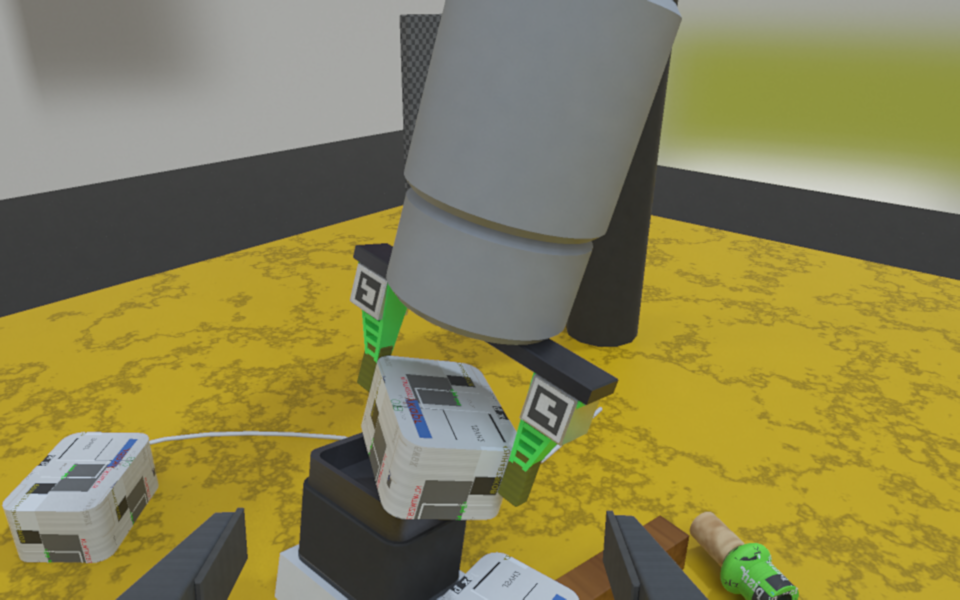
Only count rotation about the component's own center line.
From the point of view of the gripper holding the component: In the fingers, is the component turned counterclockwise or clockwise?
Clockwise
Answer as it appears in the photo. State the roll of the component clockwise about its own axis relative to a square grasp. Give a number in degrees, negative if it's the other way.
31
